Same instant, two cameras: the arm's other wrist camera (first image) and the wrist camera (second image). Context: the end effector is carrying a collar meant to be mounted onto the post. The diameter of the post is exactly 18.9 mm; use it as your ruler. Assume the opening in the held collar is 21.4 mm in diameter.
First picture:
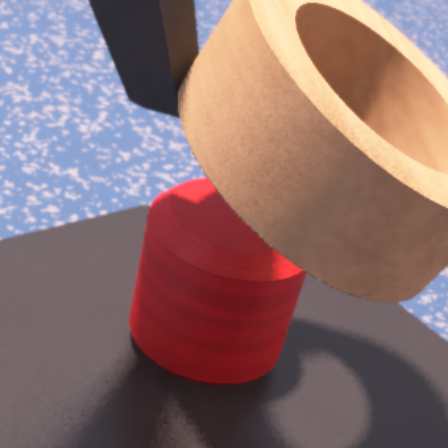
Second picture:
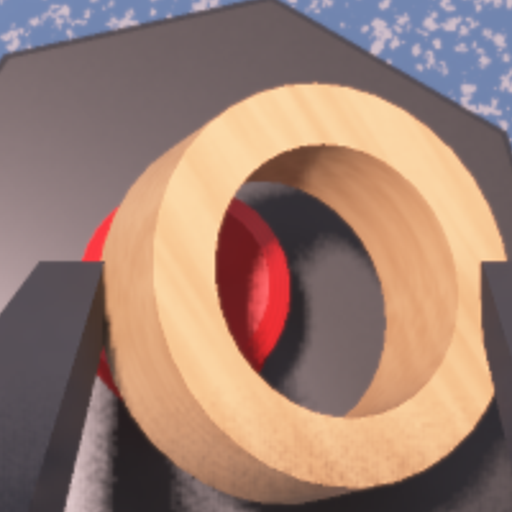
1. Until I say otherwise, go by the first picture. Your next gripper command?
Tilt the collar's top 21 deg left, pivoting on its lower end. Shift the collar 6.6 mm left and 4.3 mm farther from the camera. Then push it straight on.
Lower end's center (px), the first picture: (310, 182)
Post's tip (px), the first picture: (236, 214)
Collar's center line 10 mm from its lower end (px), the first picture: (373, 104)
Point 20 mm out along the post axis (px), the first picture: (283, 28)
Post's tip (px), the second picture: (185, 283)
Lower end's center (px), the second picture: (273, 307)
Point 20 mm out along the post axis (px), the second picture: (195, 234)
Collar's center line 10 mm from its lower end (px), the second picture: (328, 282)
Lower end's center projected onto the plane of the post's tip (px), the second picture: (265, 324)
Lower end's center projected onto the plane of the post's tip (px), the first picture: (288, 252)
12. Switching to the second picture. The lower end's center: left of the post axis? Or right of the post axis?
Right
